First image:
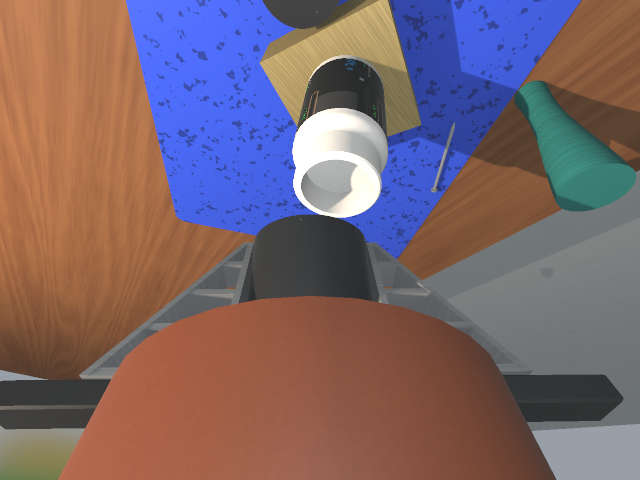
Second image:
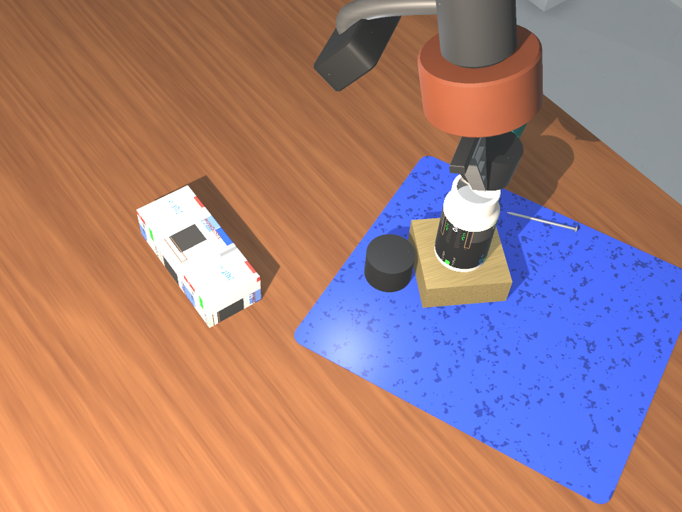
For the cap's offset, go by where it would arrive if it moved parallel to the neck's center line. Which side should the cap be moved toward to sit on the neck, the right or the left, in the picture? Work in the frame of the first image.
right
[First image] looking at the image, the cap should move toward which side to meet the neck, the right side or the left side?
the right side
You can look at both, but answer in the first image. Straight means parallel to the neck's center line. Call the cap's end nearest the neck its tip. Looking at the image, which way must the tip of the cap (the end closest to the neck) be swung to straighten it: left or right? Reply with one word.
right
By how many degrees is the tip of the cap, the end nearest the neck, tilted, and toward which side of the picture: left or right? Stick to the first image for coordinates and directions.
6° to the left
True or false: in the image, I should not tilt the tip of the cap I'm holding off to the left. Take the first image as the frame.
True
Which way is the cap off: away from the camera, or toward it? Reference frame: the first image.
away
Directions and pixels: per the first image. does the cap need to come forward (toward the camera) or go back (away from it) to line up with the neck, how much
forward, 2.6 mm
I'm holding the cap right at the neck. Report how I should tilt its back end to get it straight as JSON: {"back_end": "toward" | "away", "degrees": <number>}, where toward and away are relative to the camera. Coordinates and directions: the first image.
{"back_end": "toward", "degrees": 6}
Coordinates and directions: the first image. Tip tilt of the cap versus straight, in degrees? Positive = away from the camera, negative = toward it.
-6°
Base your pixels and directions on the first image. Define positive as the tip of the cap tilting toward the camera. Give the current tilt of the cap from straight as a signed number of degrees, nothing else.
6
